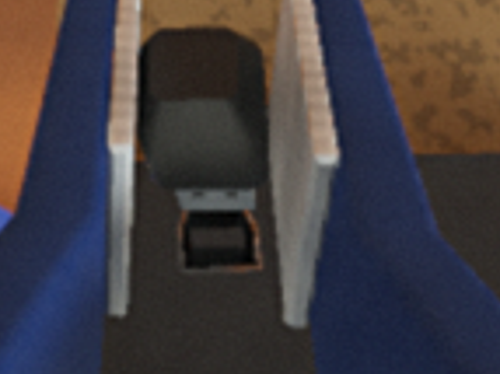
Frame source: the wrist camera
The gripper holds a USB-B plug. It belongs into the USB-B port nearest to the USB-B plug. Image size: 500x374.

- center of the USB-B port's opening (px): (218, 234)
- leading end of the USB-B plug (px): (218, 178)
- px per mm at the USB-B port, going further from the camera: 8.0
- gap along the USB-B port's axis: 13.1 mm
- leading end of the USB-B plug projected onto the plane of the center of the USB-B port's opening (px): (210, 224)
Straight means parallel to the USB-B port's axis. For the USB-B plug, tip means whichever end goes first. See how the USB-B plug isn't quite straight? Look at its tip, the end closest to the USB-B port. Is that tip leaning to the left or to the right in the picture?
Right
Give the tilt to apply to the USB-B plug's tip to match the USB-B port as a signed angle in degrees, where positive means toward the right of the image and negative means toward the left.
-7°
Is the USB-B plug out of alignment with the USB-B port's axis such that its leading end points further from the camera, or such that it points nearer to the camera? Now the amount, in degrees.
7° further
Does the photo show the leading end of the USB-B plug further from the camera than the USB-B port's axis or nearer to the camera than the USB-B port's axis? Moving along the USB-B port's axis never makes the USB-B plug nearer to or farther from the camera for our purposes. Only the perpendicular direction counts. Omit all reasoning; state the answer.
further
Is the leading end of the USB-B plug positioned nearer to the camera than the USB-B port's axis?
no
